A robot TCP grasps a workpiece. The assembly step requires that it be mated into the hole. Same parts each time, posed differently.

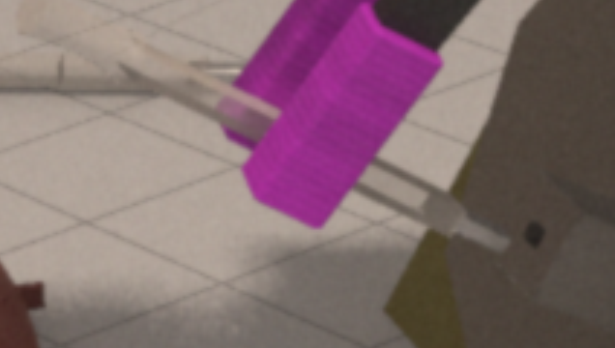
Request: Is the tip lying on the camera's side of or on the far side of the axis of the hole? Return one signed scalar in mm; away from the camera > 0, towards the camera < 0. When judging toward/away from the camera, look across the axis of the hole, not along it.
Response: -2.8

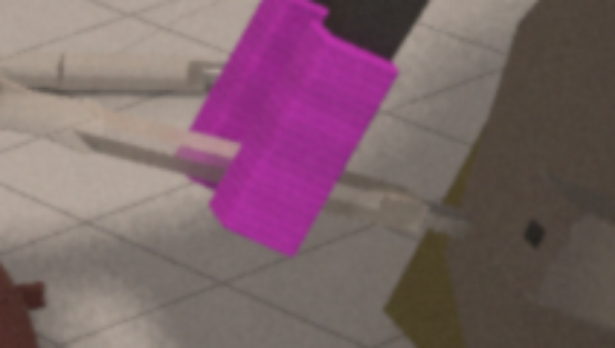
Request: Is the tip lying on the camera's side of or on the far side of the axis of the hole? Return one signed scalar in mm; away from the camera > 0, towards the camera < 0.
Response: -0.5

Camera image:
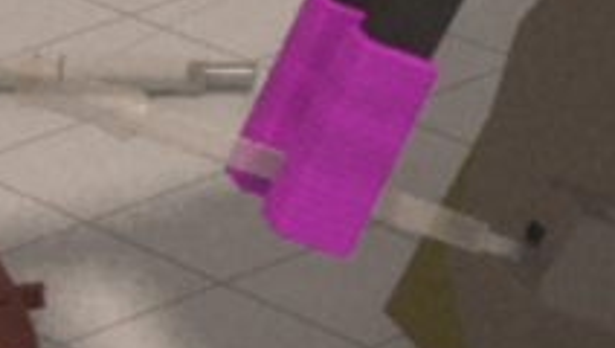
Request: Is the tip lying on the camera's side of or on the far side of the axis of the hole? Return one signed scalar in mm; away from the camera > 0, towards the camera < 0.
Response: -0.7
